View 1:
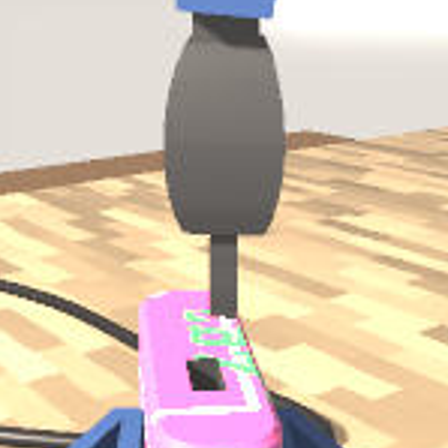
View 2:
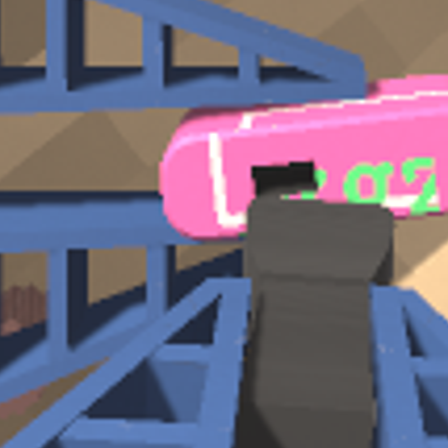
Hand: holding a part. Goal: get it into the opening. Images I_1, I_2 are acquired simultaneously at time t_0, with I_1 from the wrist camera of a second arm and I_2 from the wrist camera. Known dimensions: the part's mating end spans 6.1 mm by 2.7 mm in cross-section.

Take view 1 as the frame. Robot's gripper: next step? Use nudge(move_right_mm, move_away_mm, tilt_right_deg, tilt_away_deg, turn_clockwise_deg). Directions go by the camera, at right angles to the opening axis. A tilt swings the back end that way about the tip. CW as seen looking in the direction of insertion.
nudge(-1.7, -4.0, 0, 1, -9)
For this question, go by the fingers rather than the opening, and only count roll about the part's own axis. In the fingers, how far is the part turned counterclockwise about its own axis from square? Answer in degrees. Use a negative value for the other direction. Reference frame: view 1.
0
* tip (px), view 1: (223, 305)
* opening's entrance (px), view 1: (205, 374)
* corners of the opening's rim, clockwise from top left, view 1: (184, 359), (217, 357), (227, 390), (191, 391)
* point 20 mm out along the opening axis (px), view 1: (206, 163)
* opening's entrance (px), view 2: (284, 179)
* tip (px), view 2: (322, 213)
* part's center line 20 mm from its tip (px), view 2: (316, 292)
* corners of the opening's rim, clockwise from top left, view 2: (250, 167), (314, 159), (318, 191), (254, 198)
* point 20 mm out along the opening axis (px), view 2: (276, 247)
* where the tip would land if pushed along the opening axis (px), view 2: (322, 197)
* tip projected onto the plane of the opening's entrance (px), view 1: (223, 355)
